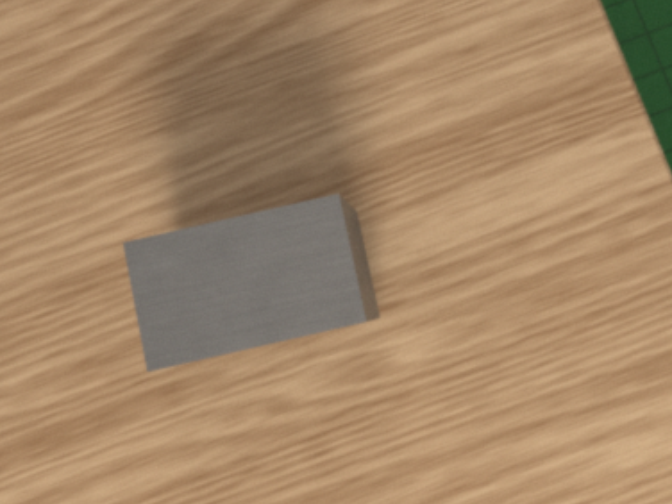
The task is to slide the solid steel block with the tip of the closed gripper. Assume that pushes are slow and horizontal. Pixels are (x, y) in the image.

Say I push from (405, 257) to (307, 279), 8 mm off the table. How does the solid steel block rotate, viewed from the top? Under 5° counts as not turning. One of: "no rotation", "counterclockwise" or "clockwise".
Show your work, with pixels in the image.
In the image, it goes mostly left.
The center of mass is at (263, 283). Projected to the push's height, it's at (275, 284).
The push's line passes through the center of mass.
Pushing left, through the center of mass, slides it with almost no turn.
Answer: no rotation
